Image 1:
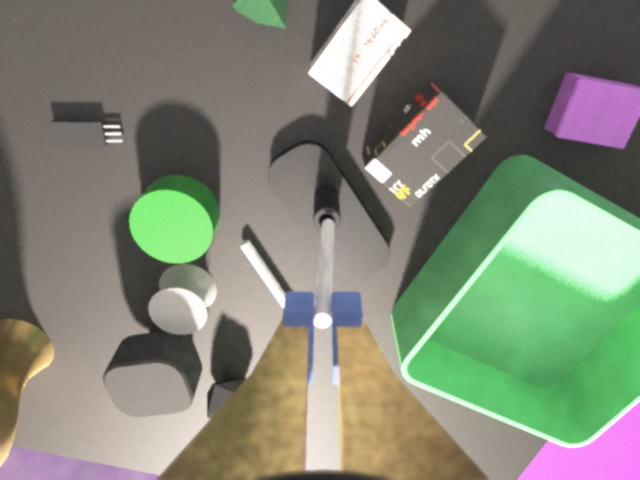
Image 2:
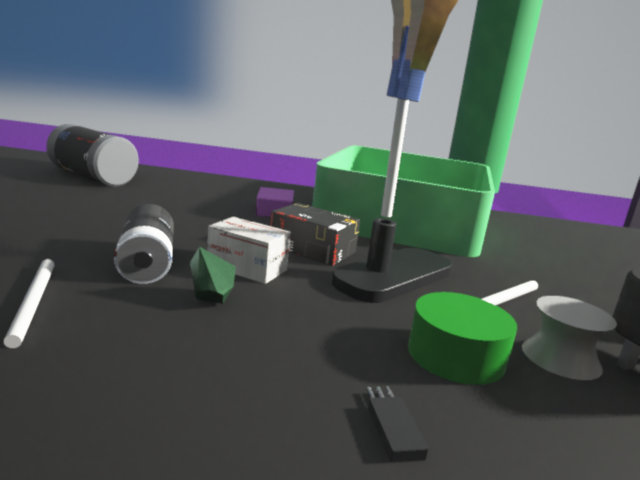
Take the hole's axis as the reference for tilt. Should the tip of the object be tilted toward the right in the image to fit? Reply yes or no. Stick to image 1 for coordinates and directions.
no

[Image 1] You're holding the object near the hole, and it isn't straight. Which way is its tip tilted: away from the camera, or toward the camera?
away

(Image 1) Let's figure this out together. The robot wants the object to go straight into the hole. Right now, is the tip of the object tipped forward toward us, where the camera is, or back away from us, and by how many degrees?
Back away from us, 1.5 degrees.

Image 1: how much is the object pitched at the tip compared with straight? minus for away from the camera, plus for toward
-1.5°
